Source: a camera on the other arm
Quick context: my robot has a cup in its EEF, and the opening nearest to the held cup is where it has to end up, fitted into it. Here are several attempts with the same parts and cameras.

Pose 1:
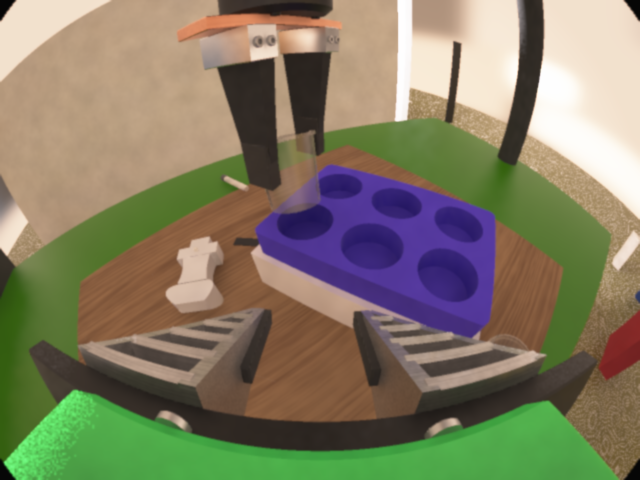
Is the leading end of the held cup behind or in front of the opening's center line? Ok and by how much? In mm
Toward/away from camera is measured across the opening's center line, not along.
4 mm behind

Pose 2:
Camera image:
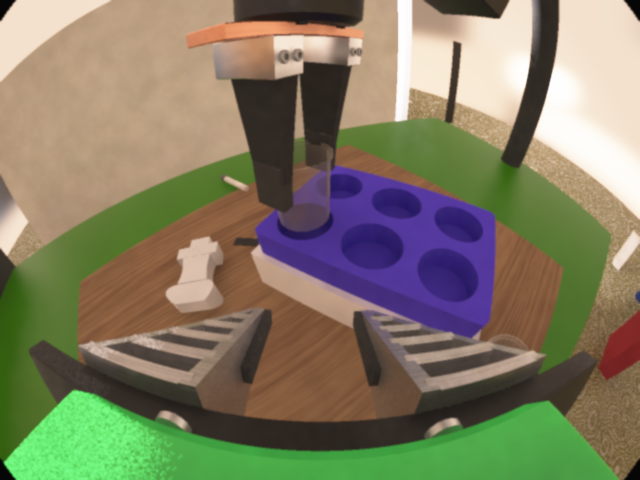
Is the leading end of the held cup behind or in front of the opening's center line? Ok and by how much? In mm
0 mm

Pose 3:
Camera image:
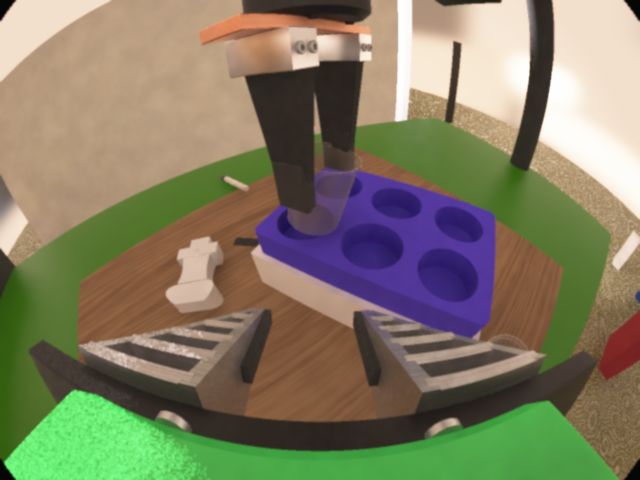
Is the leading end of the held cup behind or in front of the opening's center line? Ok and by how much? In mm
6 mm in front

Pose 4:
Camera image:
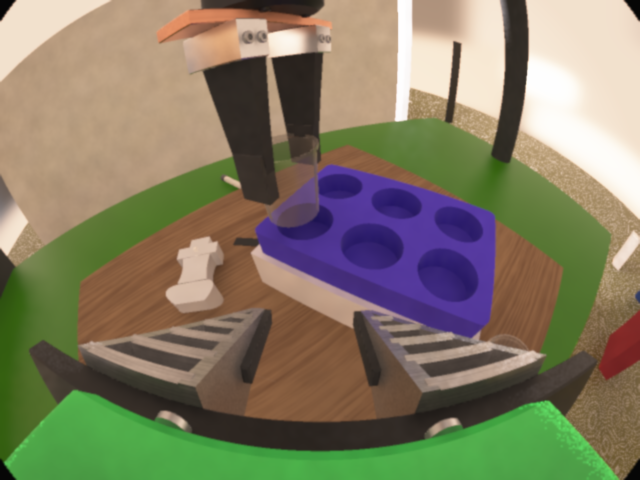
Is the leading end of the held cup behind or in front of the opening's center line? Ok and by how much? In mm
1 mm in front

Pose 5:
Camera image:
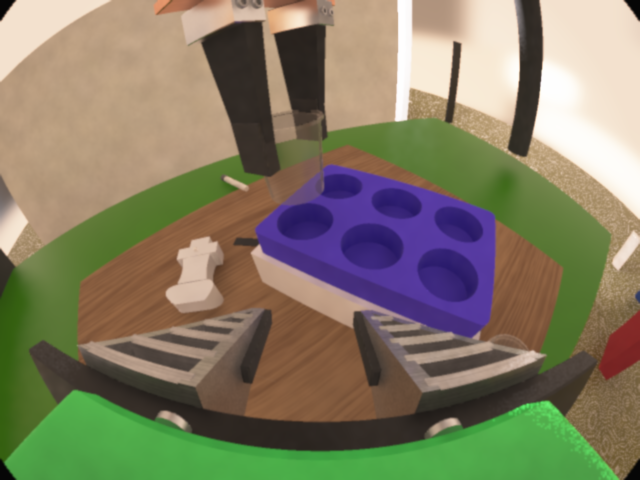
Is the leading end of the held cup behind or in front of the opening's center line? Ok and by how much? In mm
1 mm in front

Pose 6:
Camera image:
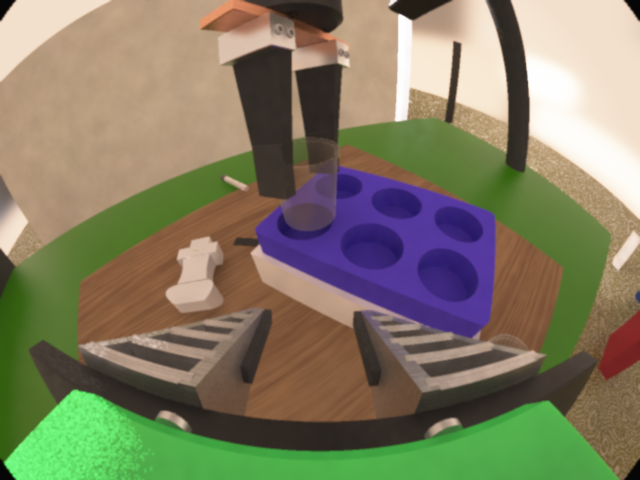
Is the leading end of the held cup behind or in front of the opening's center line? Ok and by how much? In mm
4 mm in front

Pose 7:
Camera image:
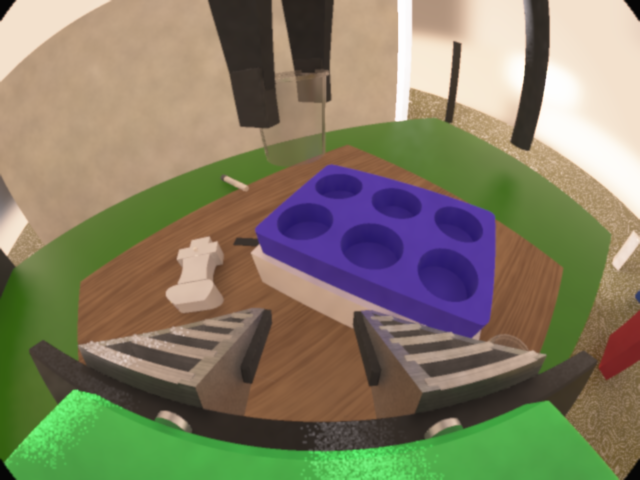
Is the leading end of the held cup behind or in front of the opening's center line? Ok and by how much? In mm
0 mm

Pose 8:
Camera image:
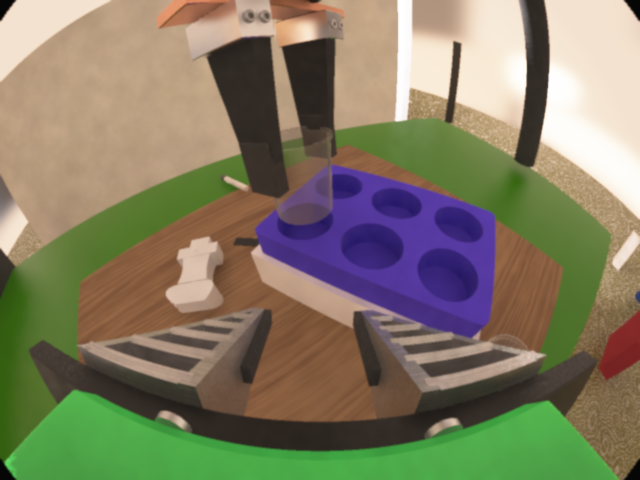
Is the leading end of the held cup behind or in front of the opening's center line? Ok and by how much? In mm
11 mm in front
